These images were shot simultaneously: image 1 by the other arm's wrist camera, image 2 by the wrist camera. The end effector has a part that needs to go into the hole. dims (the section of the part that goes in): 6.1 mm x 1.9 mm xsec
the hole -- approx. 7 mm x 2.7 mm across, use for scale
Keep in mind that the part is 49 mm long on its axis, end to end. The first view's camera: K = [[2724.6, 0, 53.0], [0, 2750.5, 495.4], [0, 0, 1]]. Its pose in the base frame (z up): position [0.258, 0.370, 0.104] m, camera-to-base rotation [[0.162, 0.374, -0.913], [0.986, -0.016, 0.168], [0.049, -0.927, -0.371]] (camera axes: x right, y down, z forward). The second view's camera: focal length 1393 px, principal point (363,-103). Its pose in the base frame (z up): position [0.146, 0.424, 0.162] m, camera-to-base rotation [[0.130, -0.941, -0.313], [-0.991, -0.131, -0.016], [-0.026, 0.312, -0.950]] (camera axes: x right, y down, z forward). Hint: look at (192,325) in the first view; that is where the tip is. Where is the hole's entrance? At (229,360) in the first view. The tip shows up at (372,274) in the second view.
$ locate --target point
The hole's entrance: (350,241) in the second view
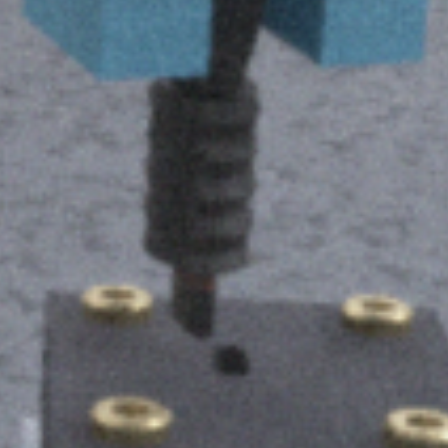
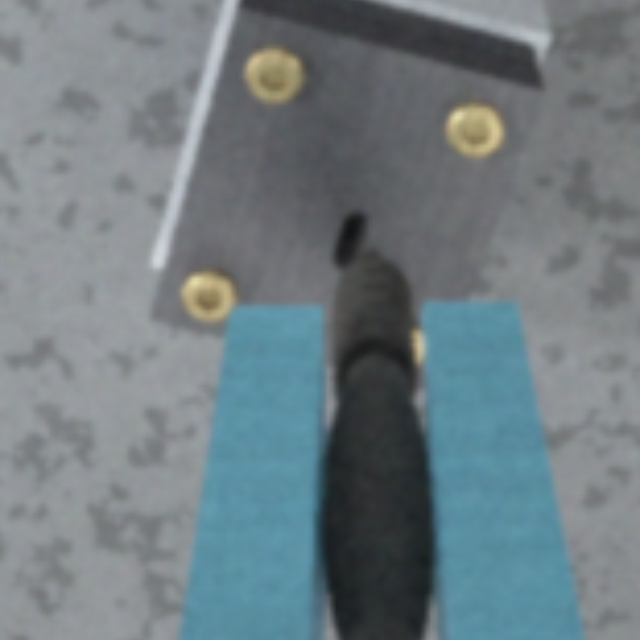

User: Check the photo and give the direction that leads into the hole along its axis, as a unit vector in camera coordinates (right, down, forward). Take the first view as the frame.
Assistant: [-0.05, 0.93, 0.37]
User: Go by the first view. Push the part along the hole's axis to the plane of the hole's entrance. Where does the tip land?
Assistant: (190,351)
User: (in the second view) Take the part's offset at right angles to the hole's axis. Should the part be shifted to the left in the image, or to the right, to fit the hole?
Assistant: It should be shifted to the left.
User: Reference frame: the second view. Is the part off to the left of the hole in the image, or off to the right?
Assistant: It's off to the right.
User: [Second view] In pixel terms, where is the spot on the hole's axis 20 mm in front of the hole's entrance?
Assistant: (342,364)
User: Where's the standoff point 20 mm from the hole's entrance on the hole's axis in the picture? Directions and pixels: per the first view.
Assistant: (249,99)
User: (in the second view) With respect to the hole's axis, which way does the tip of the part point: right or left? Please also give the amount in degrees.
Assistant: left, 1.7°
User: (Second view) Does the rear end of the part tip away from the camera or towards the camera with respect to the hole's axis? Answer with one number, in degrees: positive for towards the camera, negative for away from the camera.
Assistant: 2.3
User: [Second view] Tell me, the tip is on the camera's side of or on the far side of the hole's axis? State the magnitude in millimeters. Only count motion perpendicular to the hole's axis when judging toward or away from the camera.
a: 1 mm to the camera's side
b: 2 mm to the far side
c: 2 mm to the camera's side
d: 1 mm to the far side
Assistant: b
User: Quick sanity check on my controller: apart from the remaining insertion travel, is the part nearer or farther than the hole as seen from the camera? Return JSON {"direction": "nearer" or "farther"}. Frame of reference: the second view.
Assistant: {"direction": "farther"}
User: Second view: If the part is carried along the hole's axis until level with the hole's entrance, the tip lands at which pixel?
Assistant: (373,262)
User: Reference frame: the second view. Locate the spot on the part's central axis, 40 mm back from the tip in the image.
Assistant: (379,561)
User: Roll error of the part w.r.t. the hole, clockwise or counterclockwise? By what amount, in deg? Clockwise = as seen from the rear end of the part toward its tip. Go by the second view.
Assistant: counterclockwise, 17.3°
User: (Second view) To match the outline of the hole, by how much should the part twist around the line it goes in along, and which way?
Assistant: Clockwise, 17.3°.
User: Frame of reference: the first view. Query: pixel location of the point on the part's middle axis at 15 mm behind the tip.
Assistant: (202,133)
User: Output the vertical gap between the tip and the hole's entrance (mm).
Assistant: 2 mm
